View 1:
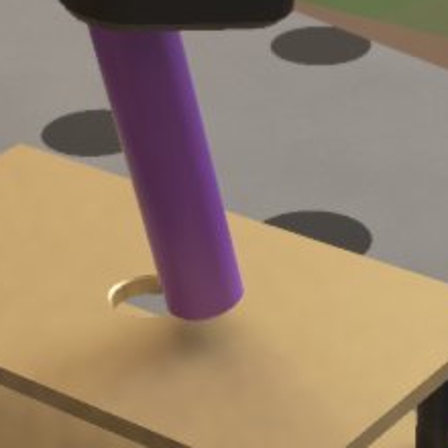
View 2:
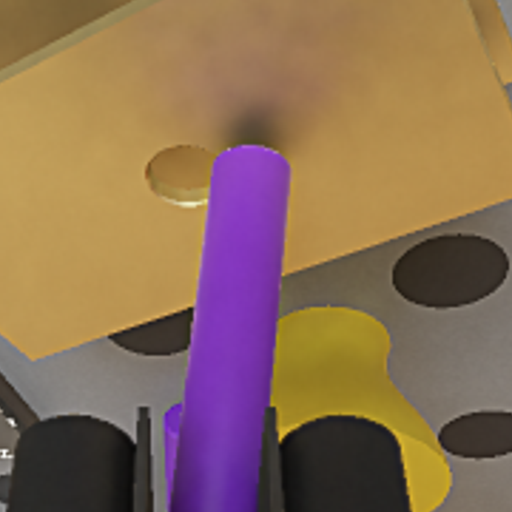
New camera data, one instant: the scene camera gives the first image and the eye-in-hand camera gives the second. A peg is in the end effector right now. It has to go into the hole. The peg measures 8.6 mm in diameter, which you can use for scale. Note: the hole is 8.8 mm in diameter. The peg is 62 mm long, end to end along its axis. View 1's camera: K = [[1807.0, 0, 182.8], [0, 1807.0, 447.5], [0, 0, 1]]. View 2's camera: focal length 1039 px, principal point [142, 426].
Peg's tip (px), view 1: [206, 302]
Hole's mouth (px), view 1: [150, 295]
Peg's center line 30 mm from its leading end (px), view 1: [139, 48]
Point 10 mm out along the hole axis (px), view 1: [145, 215]
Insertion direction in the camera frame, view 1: [0.04, 0.82, 0.57]
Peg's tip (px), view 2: [252, 165]
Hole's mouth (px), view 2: [186, 176]
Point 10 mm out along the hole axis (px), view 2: [181, 242]
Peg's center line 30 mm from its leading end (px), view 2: [224, 418]
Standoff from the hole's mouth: 2.1 mm
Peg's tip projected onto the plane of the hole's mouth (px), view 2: [252, 152]
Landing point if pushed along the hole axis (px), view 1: [207, 319]
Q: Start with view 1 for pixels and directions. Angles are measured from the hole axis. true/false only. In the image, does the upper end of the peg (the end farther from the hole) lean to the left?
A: true
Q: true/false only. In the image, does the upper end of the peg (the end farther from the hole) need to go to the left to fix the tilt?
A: false
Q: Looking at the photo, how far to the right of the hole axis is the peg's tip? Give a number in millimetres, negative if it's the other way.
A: +6.2
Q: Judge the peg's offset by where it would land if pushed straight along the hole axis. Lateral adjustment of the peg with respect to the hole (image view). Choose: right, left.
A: Left
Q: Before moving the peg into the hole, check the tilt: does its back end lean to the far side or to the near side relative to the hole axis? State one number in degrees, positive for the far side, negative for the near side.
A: 0
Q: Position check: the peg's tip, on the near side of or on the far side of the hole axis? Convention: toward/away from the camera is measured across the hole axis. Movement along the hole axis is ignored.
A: Near side
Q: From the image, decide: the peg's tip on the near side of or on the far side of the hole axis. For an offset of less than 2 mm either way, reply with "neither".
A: Near side
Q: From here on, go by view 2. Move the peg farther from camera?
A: Yes
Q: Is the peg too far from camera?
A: No
